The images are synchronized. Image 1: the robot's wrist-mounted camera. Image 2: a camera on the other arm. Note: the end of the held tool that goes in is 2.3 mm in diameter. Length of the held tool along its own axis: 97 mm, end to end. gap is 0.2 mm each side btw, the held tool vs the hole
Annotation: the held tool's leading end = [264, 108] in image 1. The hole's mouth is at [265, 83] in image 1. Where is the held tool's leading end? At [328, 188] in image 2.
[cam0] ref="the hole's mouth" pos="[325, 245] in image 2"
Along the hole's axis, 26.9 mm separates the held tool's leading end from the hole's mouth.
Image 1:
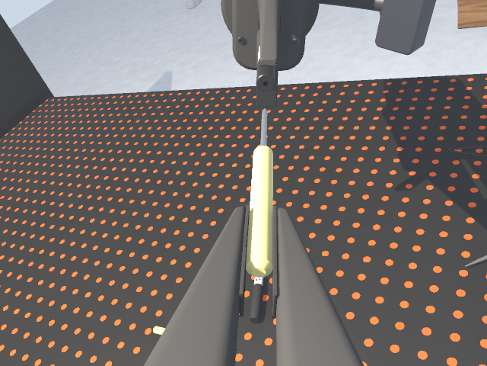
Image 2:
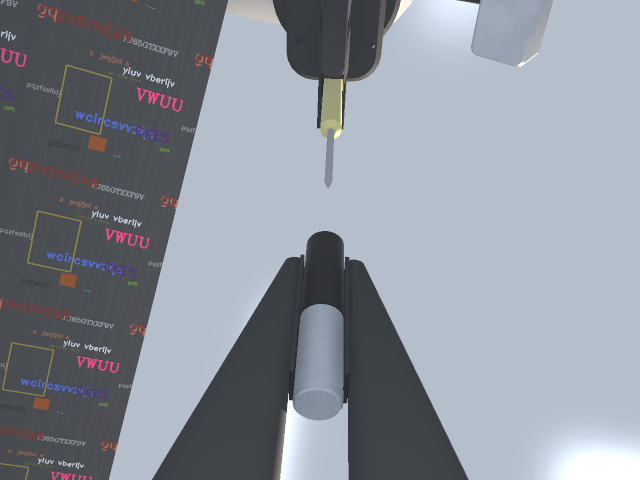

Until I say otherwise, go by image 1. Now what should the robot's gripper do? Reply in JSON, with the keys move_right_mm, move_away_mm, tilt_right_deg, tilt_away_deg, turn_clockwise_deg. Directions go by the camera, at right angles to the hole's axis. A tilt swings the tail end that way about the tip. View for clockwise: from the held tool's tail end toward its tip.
{"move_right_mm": 0.0, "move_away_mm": 0.0, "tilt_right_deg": 0, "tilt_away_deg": 0, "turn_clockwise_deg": 0}
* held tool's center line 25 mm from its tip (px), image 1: [263, 136]
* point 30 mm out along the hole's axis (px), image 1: [264, 111]
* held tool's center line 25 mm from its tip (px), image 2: [330, 147]
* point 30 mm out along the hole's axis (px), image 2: [328, 182]
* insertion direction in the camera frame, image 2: [-0.04, 0.59, -0.80]
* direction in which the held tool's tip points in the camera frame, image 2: [-0.04, 0.59, -0.80]
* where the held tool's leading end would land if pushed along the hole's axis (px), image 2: [325, 245]
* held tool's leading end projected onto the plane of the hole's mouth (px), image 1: [265, 83]
